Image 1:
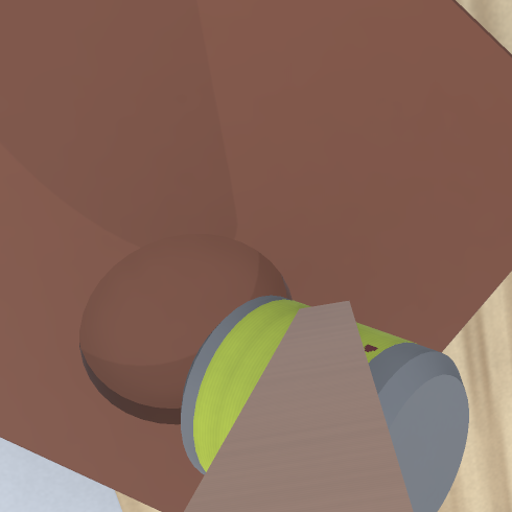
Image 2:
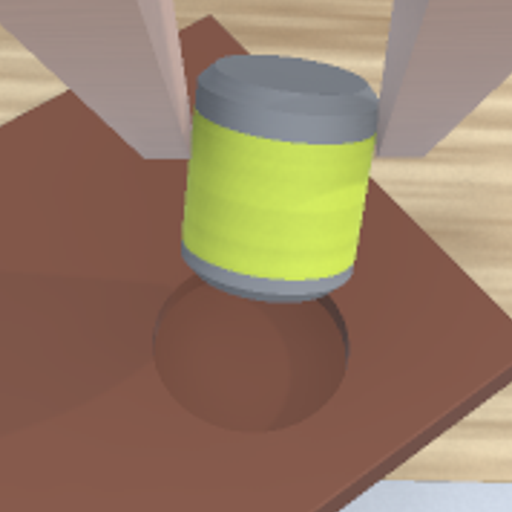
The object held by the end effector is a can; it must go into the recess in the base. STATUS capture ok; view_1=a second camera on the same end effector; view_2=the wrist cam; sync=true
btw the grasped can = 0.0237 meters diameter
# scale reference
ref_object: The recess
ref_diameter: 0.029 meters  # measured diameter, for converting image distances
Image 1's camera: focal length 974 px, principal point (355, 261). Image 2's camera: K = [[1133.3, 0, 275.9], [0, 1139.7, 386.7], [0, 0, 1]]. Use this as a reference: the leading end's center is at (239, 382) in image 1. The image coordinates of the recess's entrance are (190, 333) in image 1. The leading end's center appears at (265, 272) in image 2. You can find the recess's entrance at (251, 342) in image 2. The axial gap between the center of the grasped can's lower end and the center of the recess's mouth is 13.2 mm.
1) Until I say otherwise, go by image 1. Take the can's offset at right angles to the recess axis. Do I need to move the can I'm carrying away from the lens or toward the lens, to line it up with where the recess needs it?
I need to move it toward the lens.
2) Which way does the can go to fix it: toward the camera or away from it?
Toward the camera, 1.6 mm.
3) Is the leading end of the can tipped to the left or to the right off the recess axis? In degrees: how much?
Left, 34 degrees
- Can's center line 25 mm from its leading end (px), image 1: (405, 453)
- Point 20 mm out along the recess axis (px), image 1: (219, 413)
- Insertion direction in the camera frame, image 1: [-0.31, -0.41, 0.86]
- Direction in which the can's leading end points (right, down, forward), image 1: [-0.80, -0.24, 0.55]
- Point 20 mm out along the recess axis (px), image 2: (257, 267)
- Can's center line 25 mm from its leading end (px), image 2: (289, 91)
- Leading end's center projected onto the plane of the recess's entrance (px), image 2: (260, 321)
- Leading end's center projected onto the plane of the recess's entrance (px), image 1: (219, 332)
